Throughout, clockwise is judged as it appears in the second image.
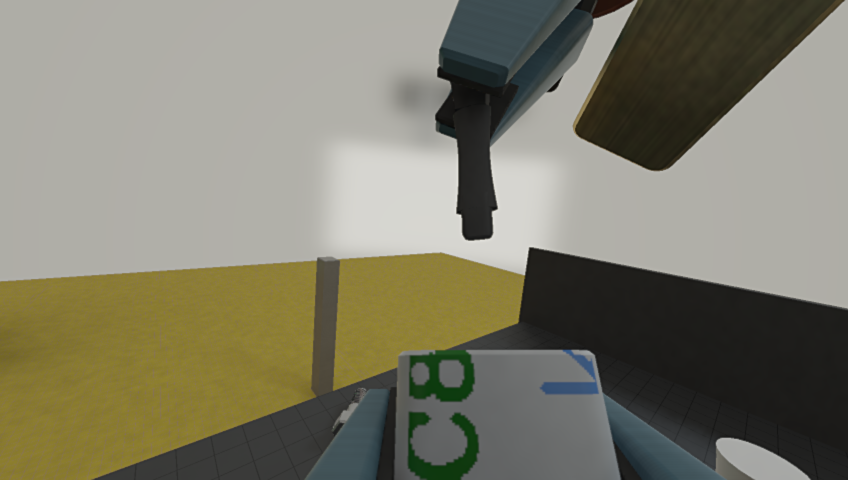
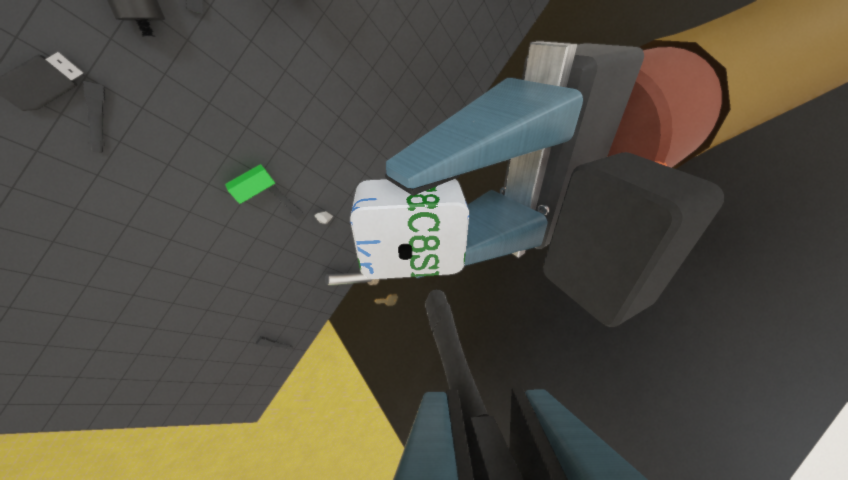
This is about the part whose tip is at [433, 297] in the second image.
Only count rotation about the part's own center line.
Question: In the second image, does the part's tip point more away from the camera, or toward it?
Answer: away
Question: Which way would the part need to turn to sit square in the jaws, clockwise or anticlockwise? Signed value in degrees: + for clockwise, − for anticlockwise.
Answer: -21
